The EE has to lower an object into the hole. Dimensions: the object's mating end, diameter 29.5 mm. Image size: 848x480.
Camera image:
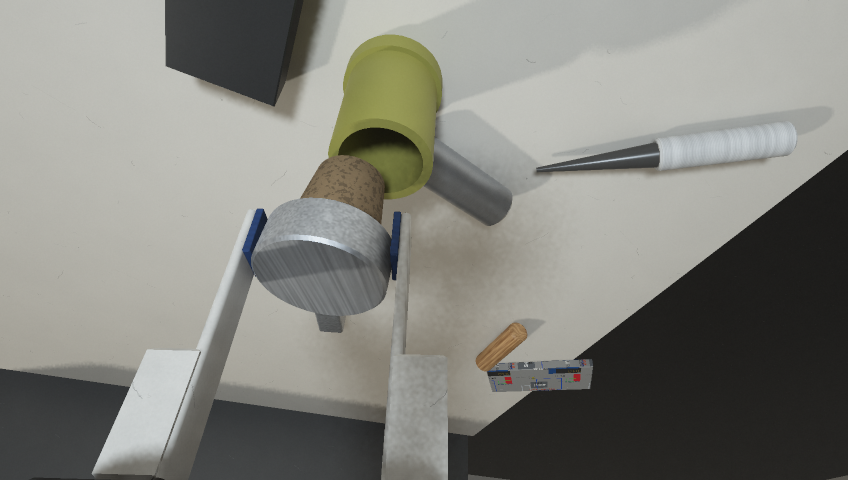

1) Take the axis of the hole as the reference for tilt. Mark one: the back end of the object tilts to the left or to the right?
left
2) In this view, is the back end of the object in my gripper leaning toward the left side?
Yes
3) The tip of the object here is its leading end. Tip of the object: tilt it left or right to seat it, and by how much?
Left by 4°
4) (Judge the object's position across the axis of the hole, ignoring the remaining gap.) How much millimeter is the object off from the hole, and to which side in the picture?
9.0 mm to the left
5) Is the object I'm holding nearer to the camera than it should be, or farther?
It's farther than it should be.
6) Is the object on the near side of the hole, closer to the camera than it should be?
No
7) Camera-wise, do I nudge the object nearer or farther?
nearer
